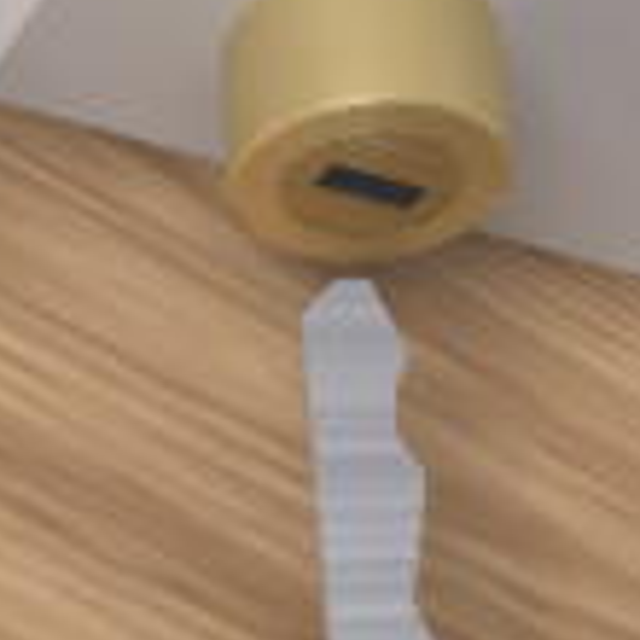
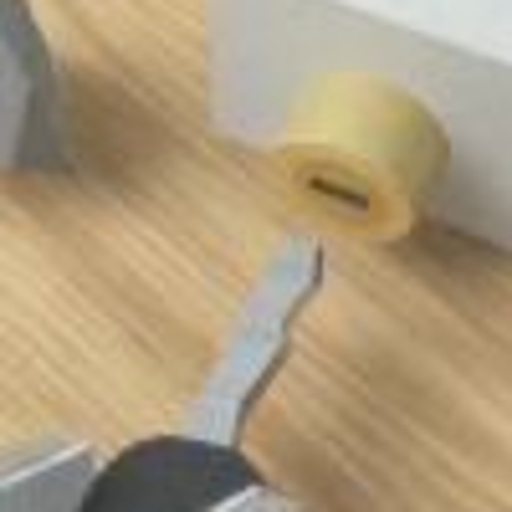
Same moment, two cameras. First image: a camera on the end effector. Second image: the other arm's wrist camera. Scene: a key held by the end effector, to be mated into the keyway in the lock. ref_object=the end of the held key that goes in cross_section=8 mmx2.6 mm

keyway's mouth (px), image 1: (370, 186)
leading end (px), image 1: (349, 288)
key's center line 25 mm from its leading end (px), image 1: (380, 597)
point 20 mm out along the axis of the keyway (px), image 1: (390, 424)
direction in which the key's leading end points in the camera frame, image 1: [-0.04, -0.92, 0.39]
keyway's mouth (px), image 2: (339, 192)
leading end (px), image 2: (312, 246)
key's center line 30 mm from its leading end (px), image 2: (215, 433)
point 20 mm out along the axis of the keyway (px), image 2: (274, 311)
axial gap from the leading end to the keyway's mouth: 7.2 mm
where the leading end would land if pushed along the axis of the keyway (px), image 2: (335, 204)
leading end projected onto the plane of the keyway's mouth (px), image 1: (343, 206)
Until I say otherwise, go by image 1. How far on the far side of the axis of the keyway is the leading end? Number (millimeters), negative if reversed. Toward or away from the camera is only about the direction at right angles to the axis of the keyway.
2.3
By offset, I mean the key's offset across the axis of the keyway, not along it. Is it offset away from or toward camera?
Away
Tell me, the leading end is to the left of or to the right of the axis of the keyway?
left
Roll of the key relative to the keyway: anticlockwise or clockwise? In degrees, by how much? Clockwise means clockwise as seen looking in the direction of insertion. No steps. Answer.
anticlockwise, 24°
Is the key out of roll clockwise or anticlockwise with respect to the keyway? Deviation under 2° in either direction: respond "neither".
anticlockwise
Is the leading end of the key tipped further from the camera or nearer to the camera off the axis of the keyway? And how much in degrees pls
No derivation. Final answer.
0°
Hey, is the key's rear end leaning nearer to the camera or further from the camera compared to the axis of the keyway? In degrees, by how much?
0°
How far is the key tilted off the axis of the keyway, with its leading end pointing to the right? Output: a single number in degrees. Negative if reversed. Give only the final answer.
-1
